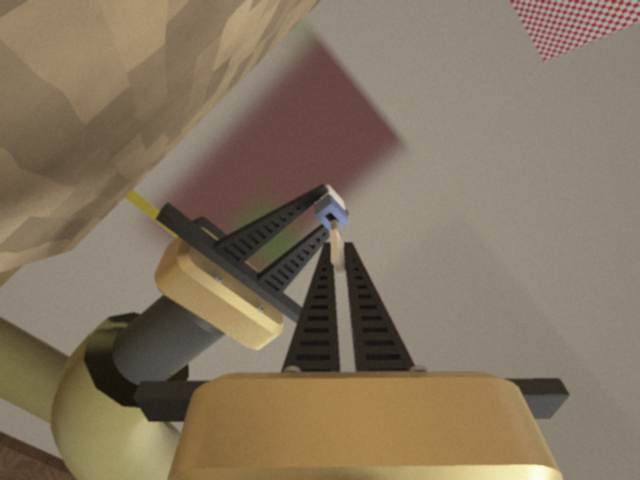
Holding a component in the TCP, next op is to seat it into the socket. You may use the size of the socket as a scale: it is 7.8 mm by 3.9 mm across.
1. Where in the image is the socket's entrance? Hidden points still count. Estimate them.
(331, 218)
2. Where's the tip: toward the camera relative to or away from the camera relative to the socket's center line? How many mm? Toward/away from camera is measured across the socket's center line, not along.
toward, 3 mm
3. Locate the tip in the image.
(335, 225)
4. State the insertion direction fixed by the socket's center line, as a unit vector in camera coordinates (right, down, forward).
[-0.07, -0.57, 0.82]
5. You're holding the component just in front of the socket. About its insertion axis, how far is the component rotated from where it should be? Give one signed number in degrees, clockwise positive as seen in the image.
+15°
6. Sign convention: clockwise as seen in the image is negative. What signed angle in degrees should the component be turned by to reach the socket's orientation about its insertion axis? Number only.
15
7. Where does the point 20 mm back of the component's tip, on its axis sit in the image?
(337, 249)
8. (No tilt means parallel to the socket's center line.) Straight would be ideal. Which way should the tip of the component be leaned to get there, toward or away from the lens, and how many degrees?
Away from the lens, 2°
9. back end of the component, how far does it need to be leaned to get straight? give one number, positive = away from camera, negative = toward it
-2°
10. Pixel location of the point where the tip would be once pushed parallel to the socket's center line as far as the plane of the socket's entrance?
(333, 213)
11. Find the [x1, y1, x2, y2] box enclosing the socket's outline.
[324, 212, 338, 225]
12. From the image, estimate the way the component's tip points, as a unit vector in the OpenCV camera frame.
[-0.01, -0.60, 0.80]
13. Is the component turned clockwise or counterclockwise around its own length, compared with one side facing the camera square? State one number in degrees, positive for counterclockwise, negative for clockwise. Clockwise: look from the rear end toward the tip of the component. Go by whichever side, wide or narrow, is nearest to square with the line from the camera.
19
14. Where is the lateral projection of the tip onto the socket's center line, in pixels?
(334, 230)
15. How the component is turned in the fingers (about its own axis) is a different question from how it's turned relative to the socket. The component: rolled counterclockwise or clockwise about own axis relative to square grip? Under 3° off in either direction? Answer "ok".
counterclockwise
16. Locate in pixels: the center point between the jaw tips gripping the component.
(338, 245)
